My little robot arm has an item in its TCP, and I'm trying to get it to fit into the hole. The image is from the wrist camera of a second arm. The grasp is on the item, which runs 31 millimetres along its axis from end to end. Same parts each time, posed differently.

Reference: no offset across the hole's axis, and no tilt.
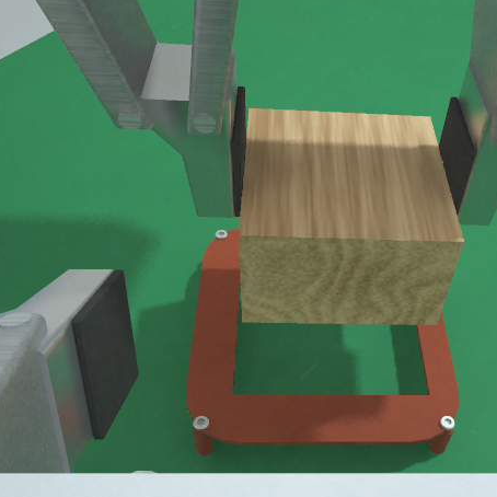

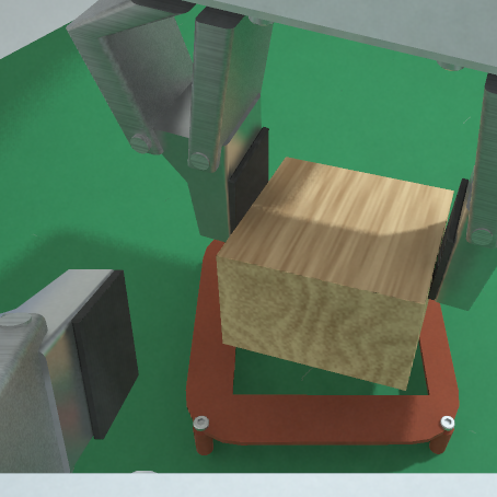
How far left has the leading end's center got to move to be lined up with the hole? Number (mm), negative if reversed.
+2.4
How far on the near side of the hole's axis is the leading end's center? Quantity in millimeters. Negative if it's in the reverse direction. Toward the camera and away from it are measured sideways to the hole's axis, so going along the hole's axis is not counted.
+7.4
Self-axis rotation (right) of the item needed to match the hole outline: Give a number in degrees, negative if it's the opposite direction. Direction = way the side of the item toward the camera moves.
+19
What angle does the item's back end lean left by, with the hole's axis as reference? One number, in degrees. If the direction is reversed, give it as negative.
+2
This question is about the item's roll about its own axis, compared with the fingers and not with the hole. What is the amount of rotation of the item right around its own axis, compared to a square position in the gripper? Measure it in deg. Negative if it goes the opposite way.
0
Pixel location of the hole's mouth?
[328, 318]
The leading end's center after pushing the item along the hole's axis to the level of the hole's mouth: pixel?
[333, 336]
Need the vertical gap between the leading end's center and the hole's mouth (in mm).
15.4 mm

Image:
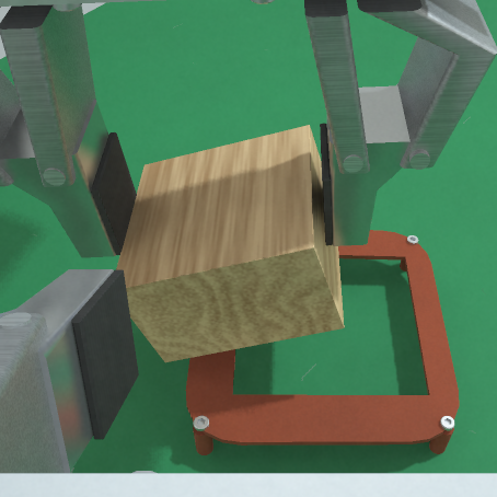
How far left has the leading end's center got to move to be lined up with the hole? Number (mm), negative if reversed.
-23.0
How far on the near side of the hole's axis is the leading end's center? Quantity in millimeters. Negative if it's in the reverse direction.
+0.3
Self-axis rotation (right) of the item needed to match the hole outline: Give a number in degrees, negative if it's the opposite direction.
0
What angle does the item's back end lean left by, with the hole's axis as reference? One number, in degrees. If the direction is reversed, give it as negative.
+19
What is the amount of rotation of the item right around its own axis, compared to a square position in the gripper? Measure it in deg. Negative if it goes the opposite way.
0
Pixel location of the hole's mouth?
[328, 318]
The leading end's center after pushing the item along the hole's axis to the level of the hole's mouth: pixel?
[257, 315]
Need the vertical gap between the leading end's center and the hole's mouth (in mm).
17.5 mm

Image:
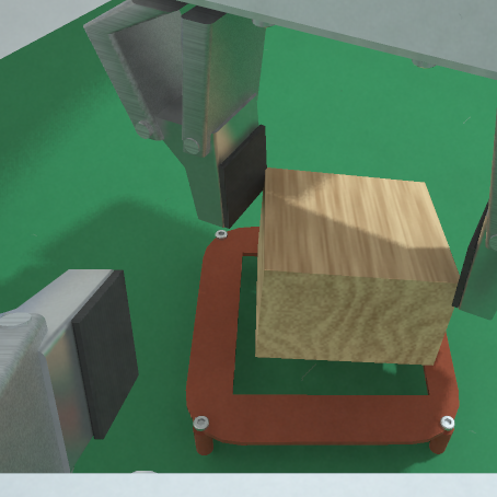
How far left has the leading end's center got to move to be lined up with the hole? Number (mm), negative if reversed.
+2.5
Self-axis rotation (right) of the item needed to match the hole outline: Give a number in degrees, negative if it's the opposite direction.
-1
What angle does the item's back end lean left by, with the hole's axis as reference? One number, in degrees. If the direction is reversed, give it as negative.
-3
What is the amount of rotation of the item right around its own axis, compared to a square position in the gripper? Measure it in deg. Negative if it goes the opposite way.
+28
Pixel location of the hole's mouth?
[328, 318]
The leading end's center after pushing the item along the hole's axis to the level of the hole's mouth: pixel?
[336, 318]
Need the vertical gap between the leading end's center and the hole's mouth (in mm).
8.2 mm

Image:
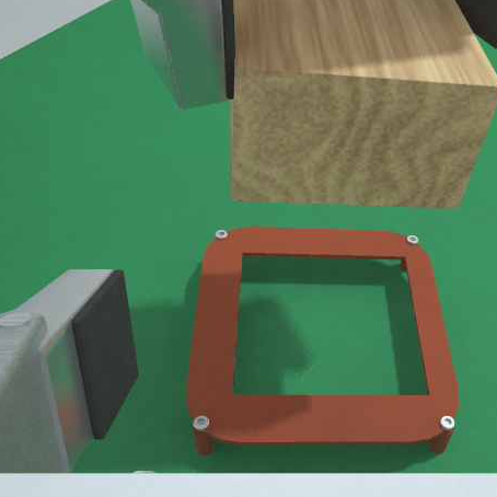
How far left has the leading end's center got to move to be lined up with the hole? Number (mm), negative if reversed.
-3.6
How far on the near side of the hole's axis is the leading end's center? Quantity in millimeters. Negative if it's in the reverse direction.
-3.3
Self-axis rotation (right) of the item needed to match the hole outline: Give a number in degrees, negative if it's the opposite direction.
-4
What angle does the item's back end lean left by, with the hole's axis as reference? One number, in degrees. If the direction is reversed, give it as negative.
-3
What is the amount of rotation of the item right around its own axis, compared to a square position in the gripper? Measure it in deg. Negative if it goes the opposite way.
-21
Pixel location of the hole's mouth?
[328, 318]
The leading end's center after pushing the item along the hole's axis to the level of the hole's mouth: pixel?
[318, 309]
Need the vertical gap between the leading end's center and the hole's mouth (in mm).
66.1 mm

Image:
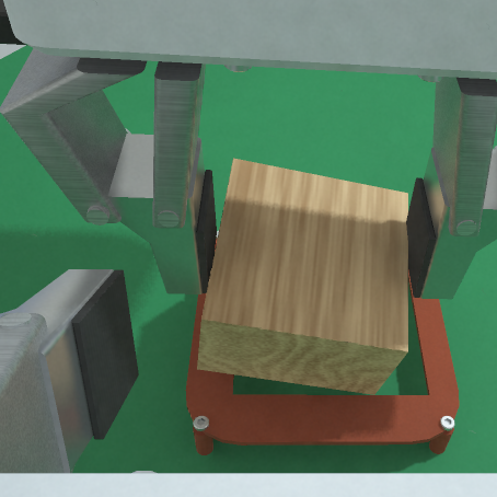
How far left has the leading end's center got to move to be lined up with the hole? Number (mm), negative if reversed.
-10.5
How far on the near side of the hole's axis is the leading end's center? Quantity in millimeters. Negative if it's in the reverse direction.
+4.5
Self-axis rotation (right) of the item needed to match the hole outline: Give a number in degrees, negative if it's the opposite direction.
+5
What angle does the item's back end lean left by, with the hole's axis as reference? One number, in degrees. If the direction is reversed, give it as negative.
-9
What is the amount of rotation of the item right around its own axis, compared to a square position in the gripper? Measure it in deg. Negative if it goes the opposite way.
-5
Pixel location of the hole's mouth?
[328, 318]
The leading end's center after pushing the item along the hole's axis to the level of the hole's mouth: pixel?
[295, 326]
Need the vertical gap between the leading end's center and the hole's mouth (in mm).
10.5 mm

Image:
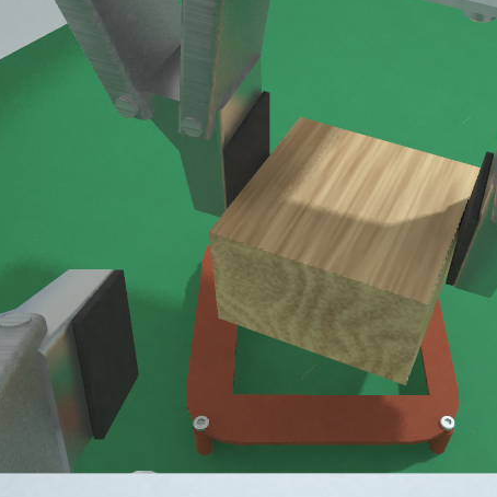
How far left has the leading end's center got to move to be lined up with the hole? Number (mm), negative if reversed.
+3.5
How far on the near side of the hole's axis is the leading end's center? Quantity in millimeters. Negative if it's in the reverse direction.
+10.2
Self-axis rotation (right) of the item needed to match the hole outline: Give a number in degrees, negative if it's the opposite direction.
+24
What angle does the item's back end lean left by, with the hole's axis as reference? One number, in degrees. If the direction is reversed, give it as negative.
+1
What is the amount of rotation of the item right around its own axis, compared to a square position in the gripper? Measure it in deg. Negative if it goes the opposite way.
-4
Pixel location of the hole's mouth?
[328, 318]
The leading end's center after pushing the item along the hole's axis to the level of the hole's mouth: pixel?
[336, 344]
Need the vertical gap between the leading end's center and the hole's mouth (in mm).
28.6 mm

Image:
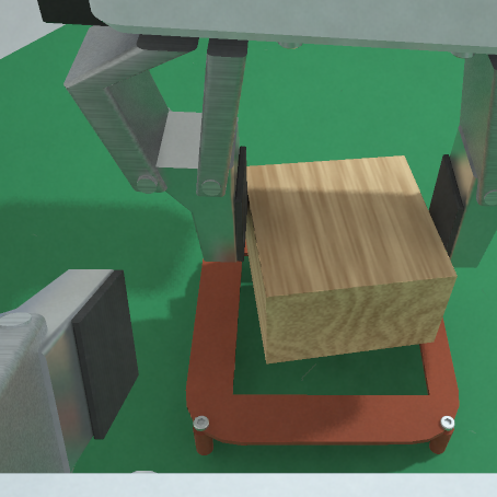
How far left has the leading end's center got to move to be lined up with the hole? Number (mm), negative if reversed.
+0.7
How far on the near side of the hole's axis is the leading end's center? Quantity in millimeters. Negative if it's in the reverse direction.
-6.8
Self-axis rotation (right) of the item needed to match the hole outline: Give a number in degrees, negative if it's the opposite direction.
-9
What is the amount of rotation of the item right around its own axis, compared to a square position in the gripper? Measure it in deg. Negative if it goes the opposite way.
+9
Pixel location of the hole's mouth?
[328, 318]
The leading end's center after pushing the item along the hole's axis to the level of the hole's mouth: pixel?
[332, 302]
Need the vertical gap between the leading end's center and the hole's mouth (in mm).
7.6 mm
